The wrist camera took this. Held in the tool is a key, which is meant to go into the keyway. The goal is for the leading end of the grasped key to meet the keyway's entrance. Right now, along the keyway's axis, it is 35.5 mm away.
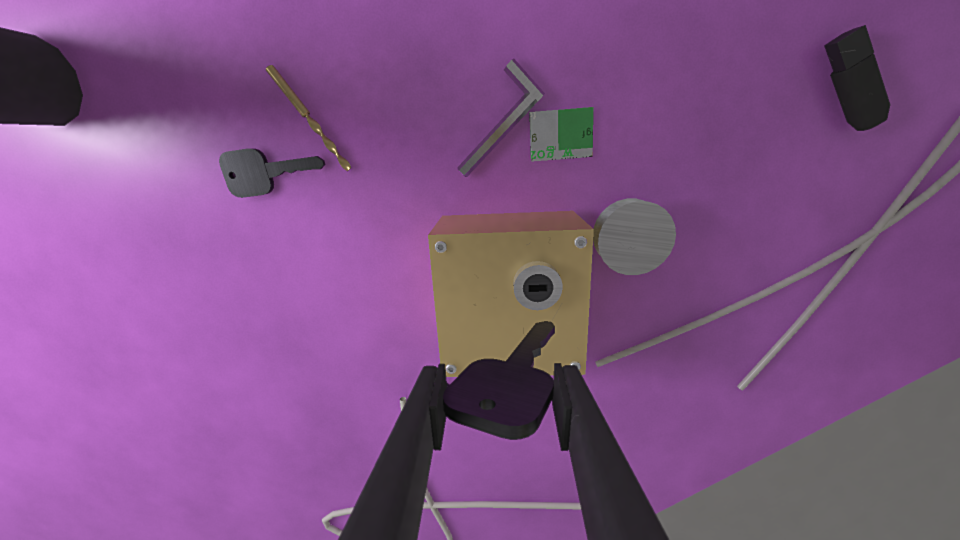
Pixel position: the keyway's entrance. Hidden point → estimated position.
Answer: (538, 288)
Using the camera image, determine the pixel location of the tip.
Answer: (548, 324)
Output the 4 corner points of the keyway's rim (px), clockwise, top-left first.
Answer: (528, 285), (547, 284), (547, 291), (528, 291)
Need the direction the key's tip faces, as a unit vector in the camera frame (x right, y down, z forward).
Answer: [0.44, -0.29, 0.85]
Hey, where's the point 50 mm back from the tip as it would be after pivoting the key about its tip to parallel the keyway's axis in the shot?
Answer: (577, 425)
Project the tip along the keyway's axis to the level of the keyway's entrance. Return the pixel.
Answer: (538, 288)
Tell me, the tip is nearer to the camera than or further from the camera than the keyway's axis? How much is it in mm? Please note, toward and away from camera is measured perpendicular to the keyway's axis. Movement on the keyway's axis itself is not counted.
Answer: 0.0 mm
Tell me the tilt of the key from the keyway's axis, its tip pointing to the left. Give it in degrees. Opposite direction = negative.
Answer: -22
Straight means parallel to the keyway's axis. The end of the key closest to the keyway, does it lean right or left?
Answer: It leans right.
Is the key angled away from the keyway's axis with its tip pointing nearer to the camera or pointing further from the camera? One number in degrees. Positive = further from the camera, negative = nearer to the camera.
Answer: 9
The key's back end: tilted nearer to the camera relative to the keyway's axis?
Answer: Yes
